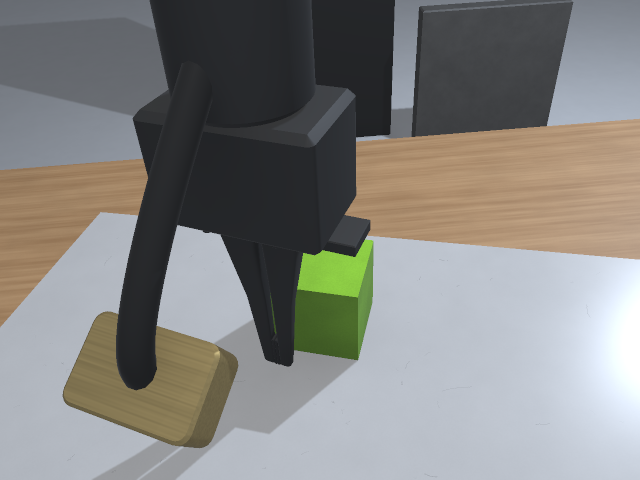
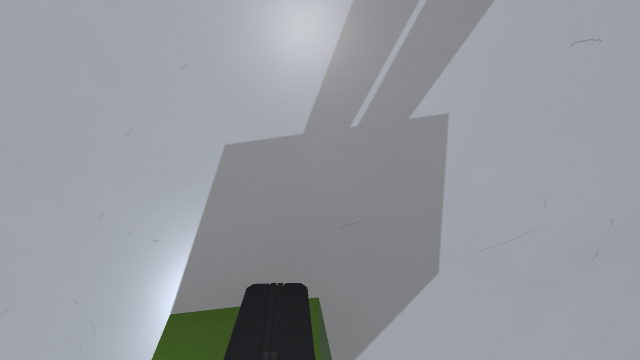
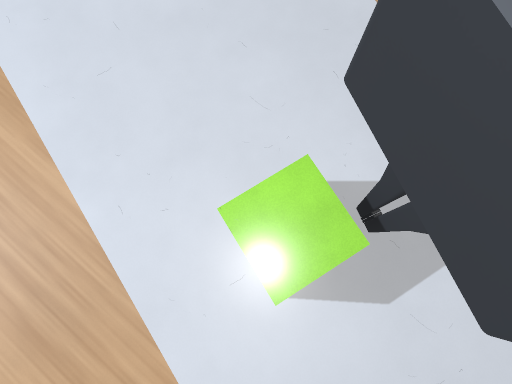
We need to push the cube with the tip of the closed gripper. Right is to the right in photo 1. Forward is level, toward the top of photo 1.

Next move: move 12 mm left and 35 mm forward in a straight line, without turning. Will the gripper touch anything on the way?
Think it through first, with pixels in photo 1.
Path of the gripper's tip: (279, 361) to (263, 317)
Height above the table: 11 mm to 11 mm
After 19 mm, a finger hits the cube at (272, 285).
Answer: Yes.
